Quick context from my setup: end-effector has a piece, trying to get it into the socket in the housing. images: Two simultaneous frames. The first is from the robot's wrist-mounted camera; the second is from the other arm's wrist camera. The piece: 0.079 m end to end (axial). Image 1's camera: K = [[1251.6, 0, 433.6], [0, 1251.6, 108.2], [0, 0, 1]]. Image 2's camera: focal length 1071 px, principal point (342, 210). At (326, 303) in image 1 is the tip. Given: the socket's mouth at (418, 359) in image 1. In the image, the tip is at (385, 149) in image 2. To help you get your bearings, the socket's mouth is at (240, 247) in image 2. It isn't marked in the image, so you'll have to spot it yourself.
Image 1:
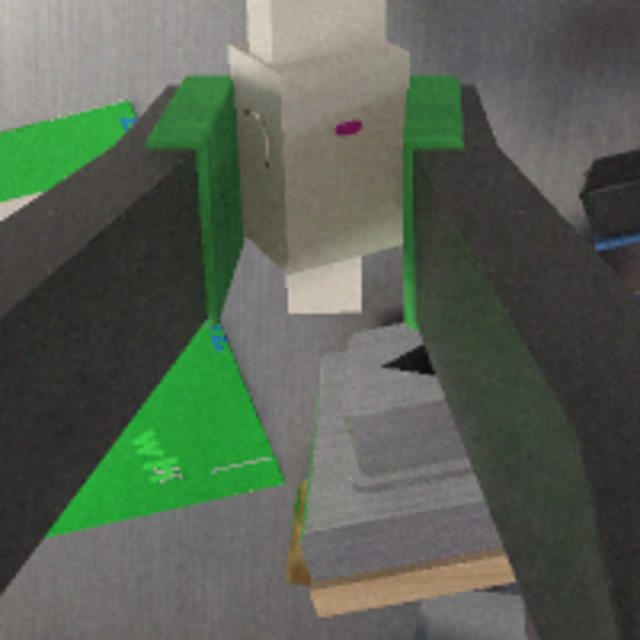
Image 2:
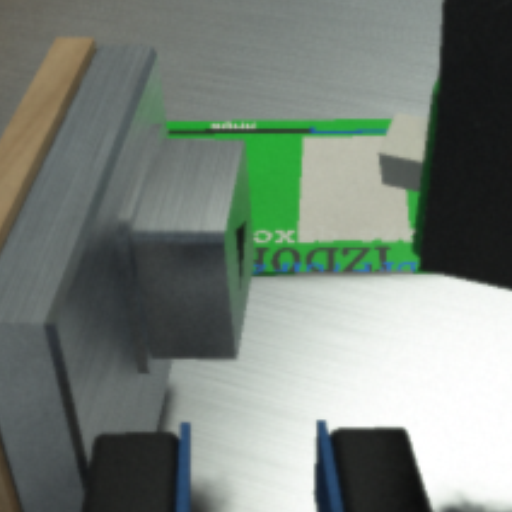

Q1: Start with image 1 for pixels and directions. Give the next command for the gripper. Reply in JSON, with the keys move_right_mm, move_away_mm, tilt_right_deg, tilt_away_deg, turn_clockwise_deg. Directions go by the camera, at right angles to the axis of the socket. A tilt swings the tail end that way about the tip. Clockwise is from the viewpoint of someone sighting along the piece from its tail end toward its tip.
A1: {"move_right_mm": 10.4, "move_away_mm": 8.4, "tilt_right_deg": -14, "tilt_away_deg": -2, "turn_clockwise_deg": 32}
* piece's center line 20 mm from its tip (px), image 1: (322, 169)
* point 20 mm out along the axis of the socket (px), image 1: (386, 248)
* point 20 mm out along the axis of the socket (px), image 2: (389, 249)
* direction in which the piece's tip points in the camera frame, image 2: [-0.96, -0.21, 0.17]
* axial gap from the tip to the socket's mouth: 19.2 mm
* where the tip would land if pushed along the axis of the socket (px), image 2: (242, 148)
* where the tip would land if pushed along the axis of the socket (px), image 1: (361, 412)
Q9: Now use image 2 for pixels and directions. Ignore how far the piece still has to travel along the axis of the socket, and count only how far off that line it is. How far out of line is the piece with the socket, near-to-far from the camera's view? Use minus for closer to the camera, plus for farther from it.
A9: +1.0 mm
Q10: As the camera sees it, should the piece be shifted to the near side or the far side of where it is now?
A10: the near side
